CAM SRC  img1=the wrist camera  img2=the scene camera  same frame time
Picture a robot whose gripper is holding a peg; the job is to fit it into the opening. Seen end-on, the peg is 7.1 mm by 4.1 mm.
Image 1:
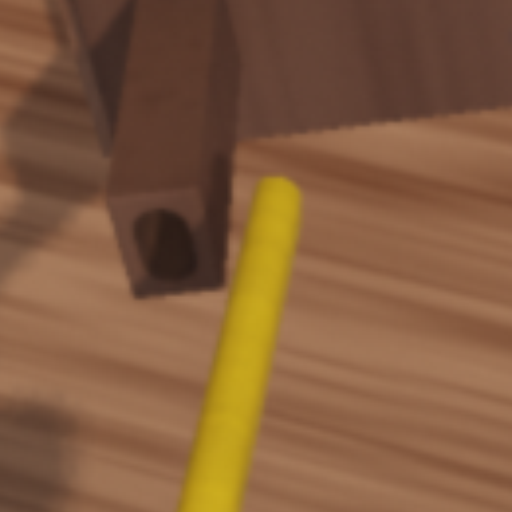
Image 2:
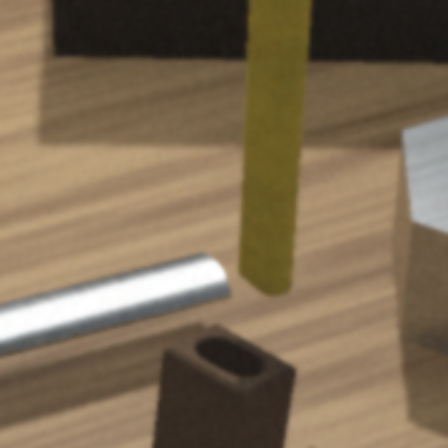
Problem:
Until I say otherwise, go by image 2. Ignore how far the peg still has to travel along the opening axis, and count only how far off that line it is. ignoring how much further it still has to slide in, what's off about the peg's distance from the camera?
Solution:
it's too far
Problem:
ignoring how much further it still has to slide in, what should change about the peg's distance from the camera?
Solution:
make it closer
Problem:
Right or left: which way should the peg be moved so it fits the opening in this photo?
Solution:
left
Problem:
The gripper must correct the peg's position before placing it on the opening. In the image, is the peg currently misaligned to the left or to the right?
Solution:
To the right
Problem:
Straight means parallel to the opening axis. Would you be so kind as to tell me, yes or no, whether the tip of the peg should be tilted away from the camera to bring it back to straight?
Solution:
No
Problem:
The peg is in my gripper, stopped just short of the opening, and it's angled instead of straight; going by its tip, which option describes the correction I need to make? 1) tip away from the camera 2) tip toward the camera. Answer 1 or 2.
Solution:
2
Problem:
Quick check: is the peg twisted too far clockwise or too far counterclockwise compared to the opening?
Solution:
clockwise
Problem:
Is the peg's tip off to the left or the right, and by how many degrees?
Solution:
The right, 4°
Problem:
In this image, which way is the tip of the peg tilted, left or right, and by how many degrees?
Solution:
Right, 4 degrees
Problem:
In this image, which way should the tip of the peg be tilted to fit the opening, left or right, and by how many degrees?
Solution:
Left, 4 degrees
